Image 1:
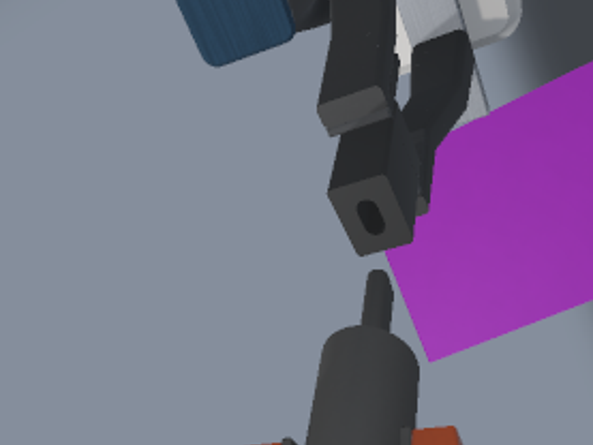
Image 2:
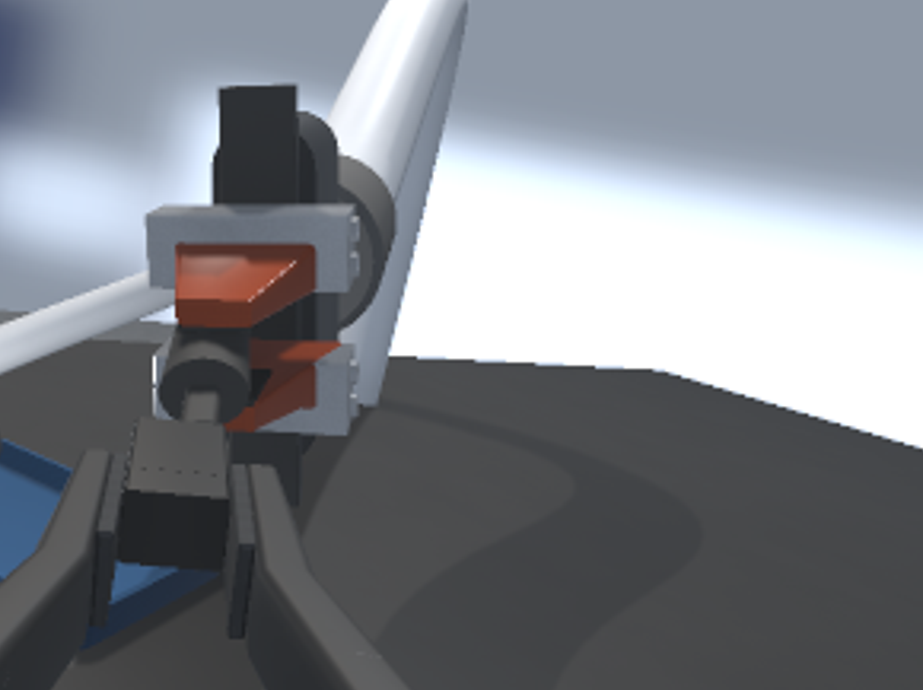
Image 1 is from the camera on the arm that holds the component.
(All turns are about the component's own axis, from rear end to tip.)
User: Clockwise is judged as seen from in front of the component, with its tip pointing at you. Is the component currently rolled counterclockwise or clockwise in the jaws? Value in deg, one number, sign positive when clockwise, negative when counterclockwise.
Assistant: 0
